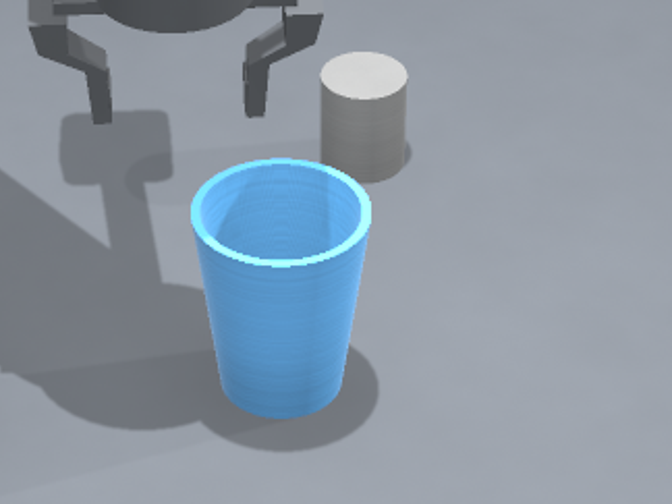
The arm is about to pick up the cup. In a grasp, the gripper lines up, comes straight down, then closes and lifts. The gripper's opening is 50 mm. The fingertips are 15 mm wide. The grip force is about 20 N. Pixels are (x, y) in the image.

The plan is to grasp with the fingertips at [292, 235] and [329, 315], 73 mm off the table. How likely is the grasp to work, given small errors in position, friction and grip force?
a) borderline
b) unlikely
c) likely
c
